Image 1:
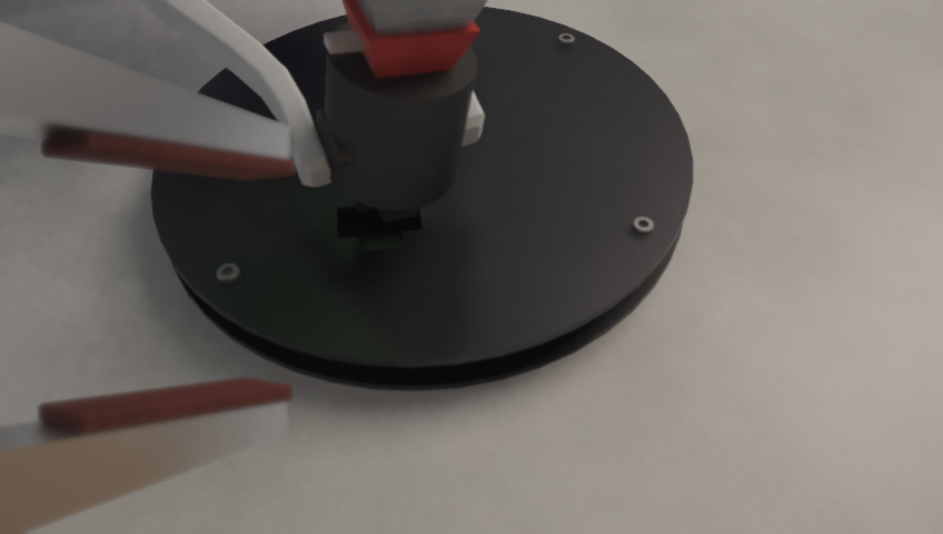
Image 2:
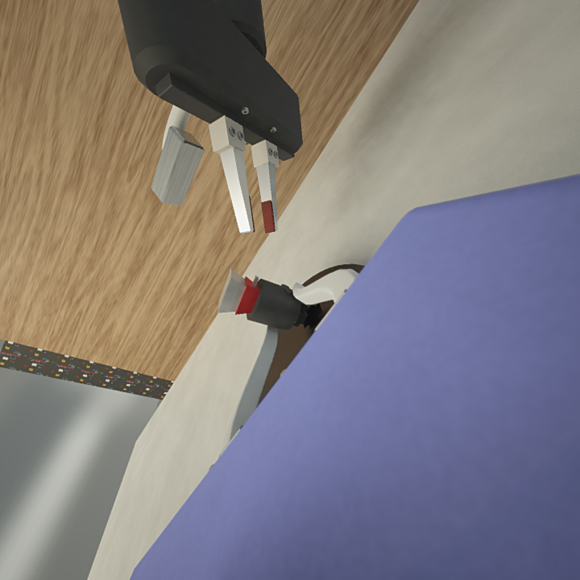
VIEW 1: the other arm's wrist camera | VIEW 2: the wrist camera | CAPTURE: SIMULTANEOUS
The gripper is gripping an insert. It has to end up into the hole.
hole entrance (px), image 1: (378, 218)
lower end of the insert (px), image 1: (387, 194)
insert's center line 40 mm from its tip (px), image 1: (404, 45)
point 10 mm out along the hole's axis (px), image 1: (374, 188)
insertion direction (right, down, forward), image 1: [0.02, 0.66, 0.75]
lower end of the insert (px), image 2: (301, 314)
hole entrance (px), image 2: (311, 315)
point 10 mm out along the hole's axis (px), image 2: (301, 310)
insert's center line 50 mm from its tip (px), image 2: (237, 293)
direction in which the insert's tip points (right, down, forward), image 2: [0.89, 0.31, 0.35]
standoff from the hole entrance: 8 mm
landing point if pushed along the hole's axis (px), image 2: (309, 317)
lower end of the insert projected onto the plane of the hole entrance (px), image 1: (390, 217)

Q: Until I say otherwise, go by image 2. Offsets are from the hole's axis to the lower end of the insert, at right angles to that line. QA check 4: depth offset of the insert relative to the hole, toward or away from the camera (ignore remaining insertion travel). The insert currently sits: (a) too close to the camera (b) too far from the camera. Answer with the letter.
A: b

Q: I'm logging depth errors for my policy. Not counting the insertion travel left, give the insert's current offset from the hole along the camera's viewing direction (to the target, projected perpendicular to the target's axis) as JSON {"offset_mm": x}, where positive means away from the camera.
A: {"offset_mm": 1}

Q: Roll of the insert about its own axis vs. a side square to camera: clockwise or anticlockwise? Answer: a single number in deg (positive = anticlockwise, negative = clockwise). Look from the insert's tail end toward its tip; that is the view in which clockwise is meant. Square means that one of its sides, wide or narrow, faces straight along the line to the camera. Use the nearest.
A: -20

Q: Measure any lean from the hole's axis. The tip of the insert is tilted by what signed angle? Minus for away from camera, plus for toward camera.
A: +6°

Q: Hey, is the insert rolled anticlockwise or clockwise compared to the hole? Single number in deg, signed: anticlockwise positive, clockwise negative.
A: 16

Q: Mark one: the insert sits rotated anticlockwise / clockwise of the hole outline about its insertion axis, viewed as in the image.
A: anticlockwise

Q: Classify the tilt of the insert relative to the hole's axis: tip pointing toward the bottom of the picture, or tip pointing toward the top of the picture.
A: up

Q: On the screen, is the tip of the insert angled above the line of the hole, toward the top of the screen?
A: Yes
